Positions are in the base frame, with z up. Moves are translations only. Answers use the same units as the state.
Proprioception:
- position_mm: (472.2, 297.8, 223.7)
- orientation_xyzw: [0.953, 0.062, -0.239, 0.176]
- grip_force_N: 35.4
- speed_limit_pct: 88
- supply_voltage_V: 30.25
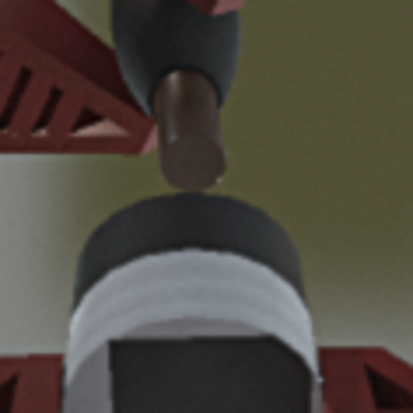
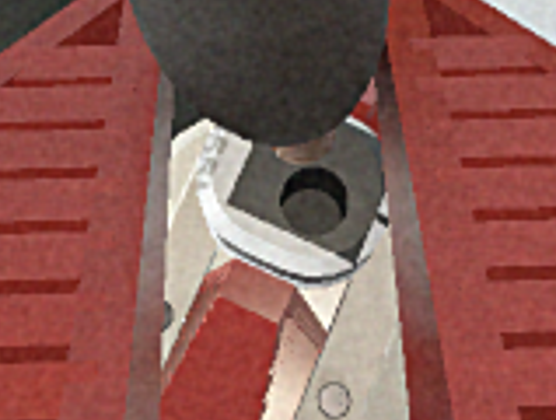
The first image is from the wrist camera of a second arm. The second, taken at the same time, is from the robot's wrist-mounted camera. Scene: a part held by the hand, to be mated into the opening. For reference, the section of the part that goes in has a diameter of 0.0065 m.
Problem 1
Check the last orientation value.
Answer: [0.953, 0.062, -0.239, 0.176]
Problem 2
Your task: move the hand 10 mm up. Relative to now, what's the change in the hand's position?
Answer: (0.0, 0.0, 10.0)
